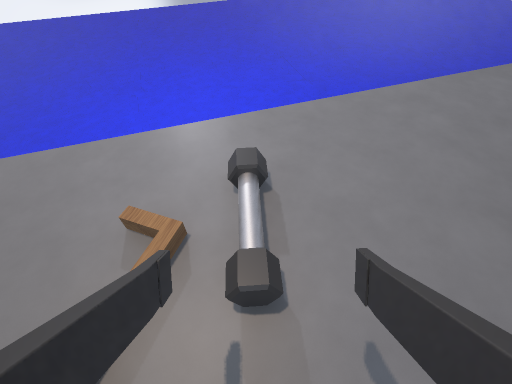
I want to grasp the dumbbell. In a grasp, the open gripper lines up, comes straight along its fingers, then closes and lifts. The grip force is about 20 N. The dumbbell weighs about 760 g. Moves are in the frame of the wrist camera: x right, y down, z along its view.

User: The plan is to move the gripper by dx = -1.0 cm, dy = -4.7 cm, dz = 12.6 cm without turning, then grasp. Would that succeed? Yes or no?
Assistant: No

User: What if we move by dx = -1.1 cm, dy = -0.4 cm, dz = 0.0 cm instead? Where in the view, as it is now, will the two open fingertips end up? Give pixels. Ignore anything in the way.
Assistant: (150, 264) and (333, 262)

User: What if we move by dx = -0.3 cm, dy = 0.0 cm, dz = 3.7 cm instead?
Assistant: (186, 253) and (329, 252)

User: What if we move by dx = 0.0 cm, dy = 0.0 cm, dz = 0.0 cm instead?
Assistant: (170, 271) and (354, 269)

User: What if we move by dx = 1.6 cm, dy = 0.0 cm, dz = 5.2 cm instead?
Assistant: (217, 248) and (349, 247)

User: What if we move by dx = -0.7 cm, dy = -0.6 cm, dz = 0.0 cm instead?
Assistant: (157, 259) and (341, 258)

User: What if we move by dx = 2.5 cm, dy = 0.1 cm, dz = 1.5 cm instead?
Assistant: (222, 264) and (388, 263)

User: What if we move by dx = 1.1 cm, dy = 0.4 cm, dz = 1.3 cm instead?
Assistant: (197, 271) and (364, 270)

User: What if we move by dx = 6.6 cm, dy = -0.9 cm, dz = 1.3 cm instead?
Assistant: (294, 248) and (462, 247)
